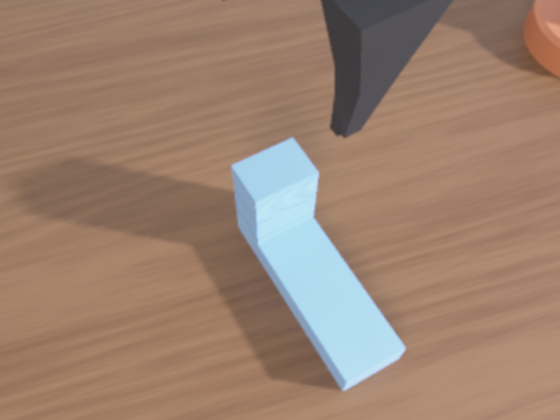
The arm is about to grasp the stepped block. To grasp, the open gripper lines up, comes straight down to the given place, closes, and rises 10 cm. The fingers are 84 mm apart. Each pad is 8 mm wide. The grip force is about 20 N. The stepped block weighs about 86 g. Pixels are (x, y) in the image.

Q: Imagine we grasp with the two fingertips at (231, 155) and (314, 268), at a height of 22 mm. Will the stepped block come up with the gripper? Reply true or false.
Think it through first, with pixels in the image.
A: Way in: clear.
The fingers overlap it by 34 mm from their tips.
Width at the pads: 23 mm
Once gripped, the pads press on it head-on.
Weight: about 86 g
Center of mass: (301, 253), 28 mm horizontally from the middle of where it's gripped
The pads can hold that.
Answer: true
